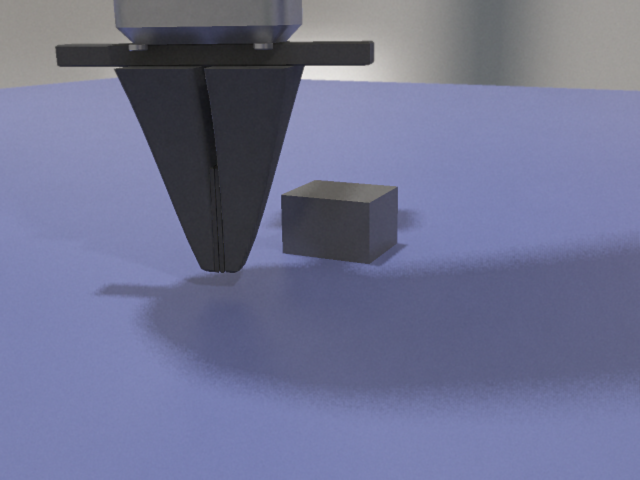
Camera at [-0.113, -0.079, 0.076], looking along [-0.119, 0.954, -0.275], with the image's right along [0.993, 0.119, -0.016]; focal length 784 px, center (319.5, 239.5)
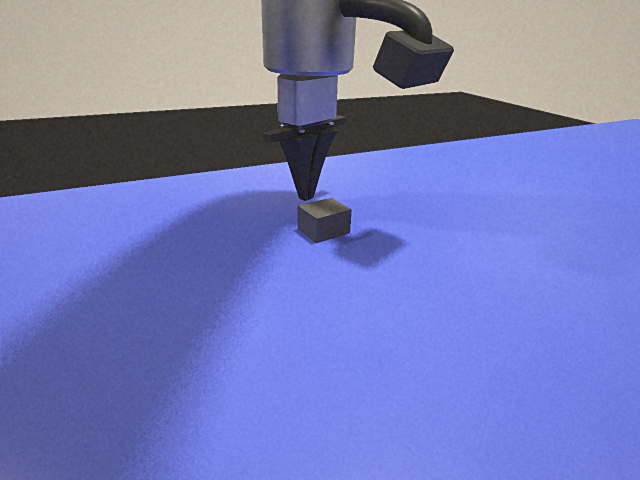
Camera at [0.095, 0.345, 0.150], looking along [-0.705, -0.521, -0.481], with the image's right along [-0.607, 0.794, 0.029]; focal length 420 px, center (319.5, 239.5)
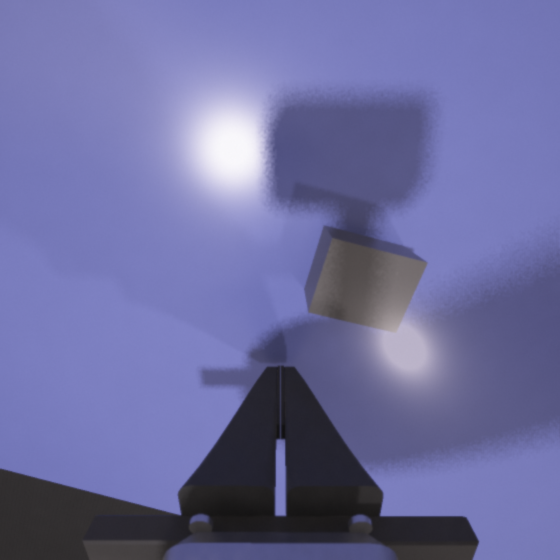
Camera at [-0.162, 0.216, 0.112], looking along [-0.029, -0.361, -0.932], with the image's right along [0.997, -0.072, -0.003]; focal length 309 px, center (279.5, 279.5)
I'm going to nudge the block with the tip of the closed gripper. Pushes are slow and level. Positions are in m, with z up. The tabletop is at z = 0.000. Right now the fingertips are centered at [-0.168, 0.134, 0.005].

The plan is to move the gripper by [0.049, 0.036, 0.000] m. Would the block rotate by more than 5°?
Yes.

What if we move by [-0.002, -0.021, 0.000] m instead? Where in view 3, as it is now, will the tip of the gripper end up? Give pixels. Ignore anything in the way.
[279, 411]
